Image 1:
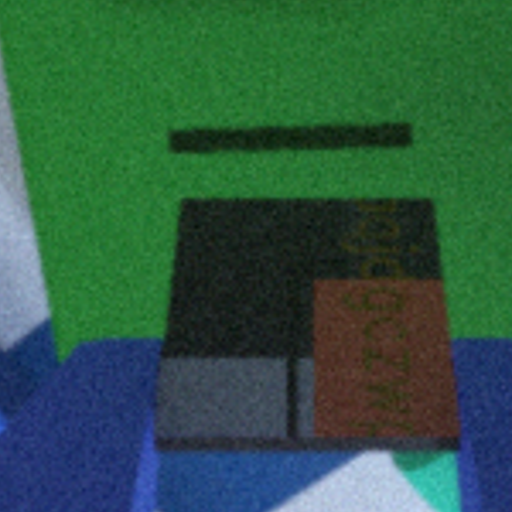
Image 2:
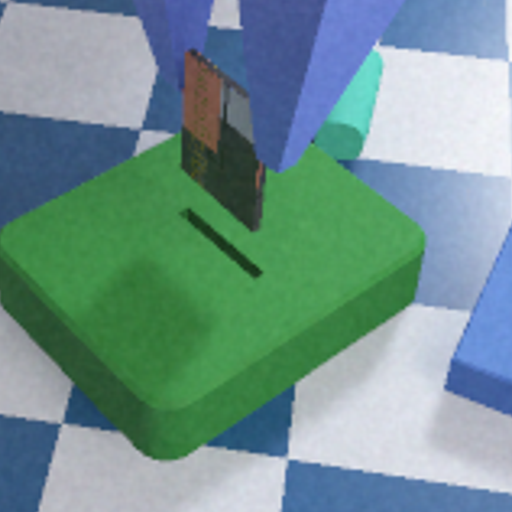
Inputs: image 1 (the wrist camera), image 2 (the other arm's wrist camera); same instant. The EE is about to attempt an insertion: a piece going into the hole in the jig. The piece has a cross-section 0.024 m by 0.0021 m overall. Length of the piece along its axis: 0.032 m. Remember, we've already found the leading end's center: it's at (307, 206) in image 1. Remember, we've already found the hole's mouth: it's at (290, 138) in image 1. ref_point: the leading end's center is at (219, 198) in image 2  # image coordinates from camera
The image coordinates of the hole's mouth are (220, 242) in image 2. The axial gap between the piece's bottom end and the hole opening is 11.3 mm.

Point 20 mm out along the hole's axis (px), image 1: (288, 258)
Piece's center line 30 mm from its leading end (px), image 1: (307, 426)
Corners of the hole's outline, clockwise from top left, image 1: (166, 129), (413, 122), (413, 147), (169, 153)
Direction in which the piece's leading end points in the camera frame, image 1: [0.00, -0.64, 0.77]
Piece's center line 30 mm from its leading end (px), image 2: (227, 87)
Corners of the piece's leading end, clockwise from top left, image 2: (180, 169), (188, 165), (260, 229), (252, 234)
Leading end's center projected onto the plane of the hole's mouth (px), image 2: (216, 237)
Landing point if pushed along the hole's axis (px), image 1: (307, 141)
